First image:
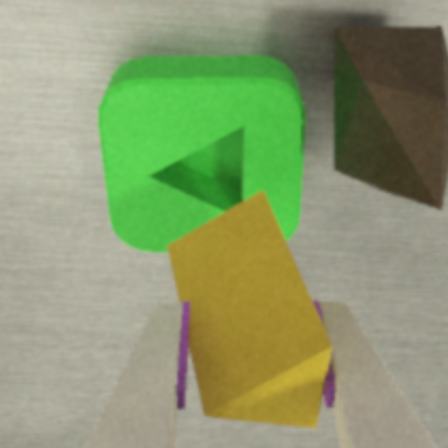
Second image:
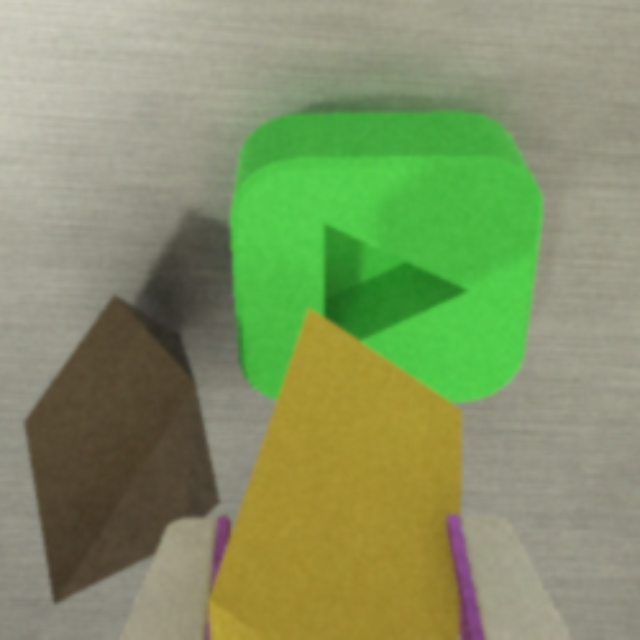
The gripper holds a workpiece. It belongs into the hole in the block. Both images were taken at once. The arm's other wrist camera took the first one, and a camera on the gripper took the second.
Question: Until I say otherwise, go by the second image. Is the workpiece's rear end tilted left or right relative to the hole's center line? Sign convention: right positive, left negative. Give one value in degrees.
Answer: -12

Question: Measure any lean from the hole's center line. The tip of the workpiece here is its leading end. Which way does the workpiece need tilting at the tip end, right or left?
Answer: Left

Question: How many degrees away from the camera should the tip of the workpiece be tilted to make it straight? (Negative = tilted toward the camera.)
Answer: -9°

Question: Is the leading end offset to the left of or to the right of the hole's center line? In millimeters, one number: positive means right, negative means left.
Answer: -4

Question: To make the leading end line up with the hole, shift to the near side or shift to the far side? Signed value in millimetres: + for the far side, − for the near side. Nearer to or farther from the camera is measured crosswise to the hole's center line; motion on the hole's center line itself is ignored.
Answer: 3

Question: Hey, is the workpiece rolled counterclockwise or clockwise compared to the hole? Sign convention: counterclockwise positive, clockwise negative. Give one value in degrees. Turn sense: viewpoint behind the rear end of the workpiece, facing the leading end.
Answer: -1
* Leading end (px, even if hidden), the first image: x=229, y=233
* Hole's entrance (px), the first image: x=211, y=175
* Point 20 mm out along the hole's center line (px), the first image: x=210, y=217
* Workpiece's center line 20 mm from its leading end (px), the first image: x=250, y=294
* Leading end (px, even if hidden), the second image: x=358, y=388
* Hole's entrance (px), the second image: x=372, y=292
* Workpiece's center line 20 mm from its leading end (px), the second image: x=336, y=498
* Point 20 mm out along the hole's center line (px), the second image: x=384, y=380
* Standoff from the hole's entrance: 24 mm
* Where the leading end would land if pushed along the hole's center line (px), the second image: x=348, y=282
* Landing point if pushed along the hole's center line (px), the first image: x=228, y=182

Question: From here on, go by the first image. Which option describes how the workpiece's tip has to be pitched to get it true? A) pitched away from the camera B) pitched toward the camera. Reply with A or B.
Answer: A

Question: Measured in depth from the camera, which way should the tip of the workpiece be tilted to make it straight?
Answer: Away from the camera

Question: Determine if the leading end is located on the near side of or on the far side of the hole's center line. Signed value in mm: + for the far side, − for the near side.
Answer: 2

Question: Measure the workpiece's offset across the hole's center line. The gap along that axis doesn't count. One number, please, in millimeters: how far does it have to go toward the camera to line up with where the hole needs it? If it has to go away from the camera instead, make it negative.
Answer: +2 mm

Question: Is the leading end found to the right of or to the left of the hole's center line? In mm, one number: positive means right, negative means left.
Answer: 5

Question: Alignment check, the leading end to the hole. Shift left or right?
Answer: Left
